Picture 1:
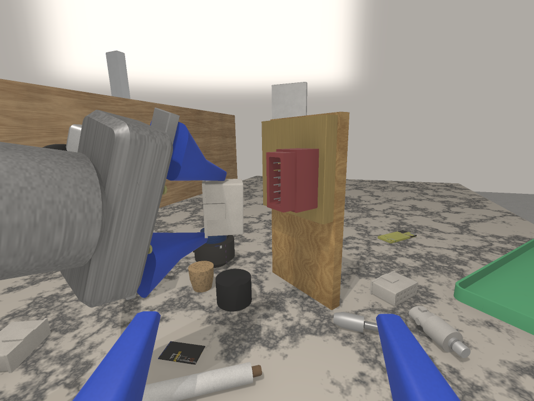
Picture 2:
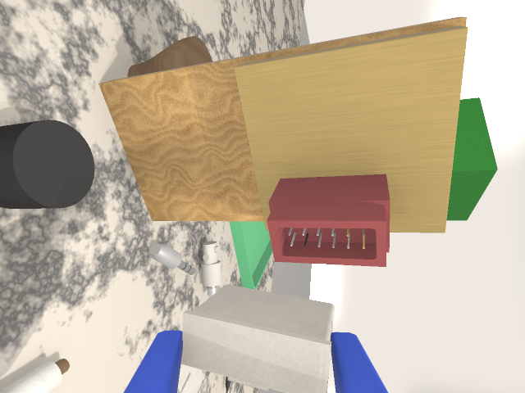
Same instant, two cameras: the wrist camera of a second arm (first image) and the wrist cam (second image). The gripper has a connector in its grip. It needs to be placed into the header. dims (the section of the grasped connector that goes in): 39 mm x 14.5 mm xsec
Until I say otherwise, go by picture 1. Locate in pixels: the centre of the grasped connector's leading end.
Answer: (242, 206)
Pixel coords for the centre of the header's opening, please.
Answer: (274, 181)
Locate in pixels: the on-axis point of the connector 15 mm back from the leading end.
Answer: (221, 207)
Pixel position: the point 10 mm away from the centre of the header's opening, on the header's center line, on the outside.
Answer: (264, 183)
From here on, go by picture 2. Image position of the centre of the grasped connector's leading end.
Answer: (275, 313)
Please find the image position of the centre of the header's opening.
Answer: (325, 243)
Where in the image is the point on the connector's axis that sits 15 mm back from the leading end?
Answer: (263, 333)
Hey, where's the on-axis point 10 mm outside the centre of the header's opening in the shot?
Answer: (322, 259)
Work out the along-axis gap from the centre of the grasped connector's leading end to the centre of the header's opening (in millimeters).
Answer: 34.0
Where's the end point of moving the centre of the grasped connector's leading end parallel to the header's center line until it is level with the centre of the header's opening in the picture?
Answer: (293, 251)
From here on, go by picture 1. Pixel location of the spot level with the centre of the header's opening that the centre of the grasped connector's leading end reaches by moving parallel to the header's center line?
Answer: (278, 199)
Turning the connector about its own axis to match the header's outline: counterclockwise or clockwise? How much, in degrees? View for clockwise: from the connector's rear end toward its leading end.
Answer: 7 degrees counterclockwise
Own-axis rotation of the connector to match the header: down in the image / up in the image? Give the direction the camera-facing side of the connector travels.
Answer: Up
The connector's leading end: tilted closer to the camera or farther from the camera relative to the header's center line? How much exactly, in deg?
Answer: 25 degrees closer
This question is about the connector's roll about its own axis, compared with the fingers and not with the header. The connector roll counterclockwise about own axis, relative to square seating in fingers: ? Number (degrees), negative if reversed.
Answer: -4
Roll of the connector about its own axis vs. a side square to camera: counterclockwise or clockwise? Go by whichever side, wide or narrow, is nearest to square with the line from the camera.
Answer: Clockwise
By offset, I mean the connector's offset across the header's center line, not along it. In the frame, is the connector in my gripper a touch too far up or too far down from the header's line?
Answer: down
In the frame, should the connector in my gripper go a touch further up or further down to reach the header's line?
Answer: up
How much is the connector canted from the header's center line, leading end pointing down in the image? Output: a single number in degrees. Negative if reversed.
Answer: +8
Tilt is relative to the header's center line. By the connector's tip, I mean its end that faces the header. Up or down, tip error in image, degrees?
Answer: Down 8°
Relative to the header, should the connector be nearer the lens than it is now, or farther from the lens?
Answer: Farther
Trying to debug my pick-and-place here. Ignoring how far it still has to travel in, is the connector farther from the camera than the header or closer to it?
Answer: Closer
